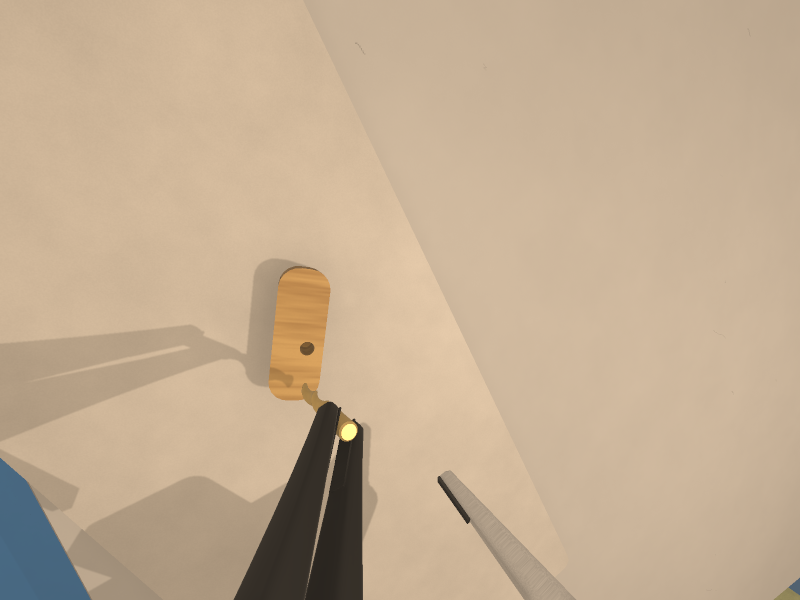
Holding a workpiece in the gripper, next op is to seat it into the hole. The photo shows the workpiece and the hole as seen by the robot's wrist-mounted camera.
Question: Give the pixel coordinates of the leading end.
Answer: [304, 389]
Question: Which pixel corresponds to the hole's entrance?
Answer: [307, 348]
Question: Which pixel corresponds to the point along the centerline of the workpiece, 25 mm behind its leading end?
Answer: [317, 402]
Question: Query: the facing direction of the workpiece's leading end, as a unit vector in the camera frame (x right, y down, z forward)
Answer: [-0.50, -0.01, 0.87]
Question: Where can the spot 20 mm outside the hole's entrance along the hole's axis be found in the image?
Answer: [309, 360]
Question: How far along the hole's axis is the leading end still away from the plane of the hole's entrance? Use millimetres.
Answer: 11 mm
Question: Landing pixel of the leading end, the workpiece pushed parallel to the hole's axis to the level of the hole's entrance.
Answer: [303, 382]
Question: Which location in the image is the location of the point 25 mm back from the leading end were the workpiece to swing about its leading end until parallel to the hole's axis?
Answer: [308, 411]
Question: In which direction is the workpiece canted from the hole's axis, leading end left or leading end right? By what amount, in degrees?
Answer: 12 degrees left
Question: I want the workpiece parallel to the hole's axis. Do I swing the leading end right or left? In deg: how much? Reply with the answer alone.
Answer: 12 degrees right
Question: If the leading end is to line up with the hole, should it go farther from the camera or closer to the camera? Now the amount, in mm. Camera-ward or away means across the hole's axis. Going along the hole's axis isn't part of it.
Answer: 19 mm closer
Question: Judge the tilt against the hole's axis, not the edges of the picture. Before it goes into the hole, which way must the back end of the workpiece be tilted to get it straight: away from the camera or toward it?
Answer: The back end must be tilted 7° away from the camera.
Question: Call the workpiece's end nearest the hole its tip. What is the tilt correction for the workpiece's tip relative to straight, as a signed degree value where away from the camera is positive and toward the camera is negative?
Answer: -7°
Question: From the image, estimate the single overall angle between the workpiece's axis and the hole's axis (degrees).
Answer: 14
